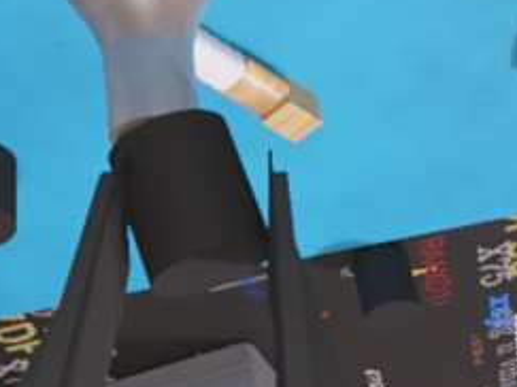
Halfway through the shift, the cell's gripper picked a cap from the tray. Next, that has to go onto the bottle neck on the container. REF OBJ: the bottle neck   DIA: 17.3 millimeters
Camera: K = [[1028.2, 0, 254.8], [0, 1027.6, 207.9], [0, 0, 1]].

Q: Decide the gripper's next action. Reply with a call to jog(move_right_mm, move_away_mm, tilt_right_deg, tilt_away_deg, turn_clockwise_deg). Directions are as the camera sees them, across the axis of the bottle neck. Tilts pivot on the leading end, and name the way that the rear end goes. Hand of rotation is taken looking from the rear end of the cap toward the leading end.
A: jog(-1.9, 2.7, -13, 0, 0)
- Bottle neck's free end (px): (156, 136)
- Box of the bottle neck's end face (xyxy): [109, 114, 202, 156]
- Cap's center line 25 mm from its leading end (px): (212, 265)
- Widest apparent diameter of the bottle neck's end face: 94 px
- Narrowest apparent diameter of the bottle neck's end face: 41 px
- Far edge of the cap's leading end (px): (169, 166)
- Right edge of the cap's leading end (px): (226, 123)
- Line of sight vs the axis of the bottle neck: 63.7°
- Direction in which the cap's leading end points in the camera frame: [-0.34, -0.88, 0.34]
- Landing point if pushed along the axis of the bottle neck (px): (166, 128)
